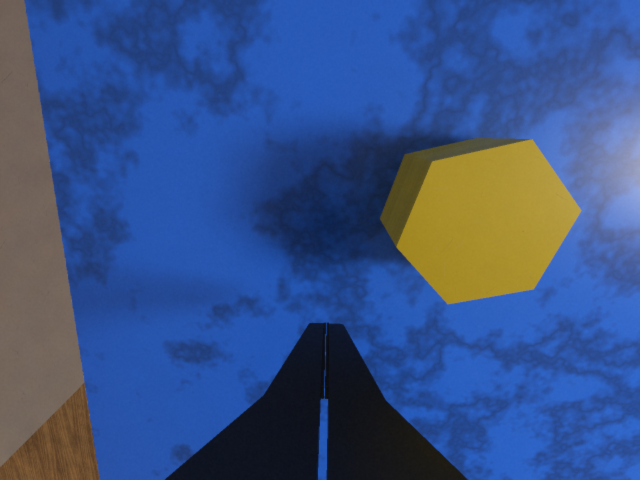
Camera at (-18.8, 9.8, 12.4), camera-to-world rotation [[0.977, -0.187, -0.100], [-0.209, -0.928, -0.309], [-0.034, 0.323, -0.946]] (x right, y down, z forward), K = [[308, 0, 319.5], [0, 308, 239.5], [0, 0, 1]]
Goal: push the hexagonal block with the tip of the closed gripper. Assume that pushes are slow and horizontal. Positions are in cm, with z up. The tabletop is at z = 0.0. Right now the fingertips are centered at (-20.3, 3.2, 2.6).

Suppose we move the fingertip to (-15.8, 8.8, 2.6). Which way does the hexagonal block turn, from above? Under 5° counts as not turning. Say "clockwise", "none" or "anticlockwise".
clockwise

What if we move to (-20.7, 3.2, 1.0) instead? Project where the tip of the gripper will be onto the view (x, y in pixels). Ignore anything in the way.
(319, 305)

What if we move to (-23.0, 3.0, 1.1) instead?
(267, 319)
